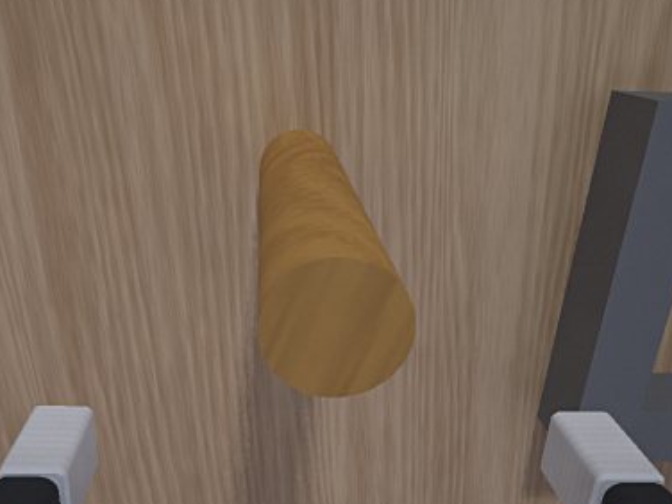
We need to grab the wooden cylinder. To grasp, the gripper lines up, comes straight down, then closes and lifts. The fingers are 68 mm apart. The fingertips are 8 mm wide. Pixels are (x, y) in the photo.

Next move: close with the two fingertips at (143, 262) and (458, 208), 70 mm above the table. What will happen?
It's held firmly, and lifts cleanly.
